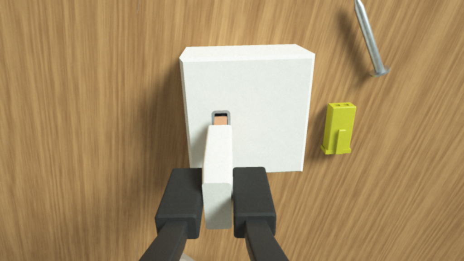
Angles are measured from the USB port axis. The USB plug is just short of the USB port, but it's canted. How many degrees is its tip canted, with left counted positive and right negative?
-3°
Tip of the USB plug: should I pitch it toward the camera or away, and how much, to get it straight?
Away, 5°
